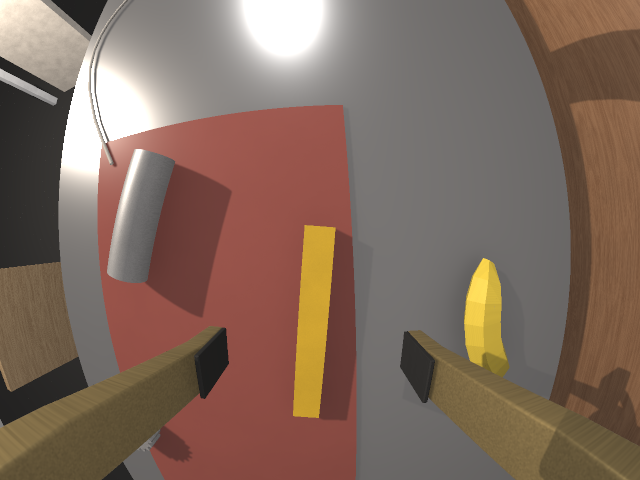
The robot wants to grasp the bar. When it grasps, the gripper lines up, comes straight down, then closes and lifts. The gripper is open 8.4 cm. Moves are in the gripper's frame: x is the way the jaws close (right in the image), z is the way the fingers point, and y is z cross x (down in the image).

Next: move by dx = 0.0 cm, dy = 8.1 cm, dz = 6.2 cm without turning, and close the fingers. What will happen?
It's held firmly, and lifts cleanly.

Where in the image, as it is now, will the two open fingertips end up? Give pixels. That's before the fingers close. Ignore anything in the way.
[260, 406] and [366, 408]
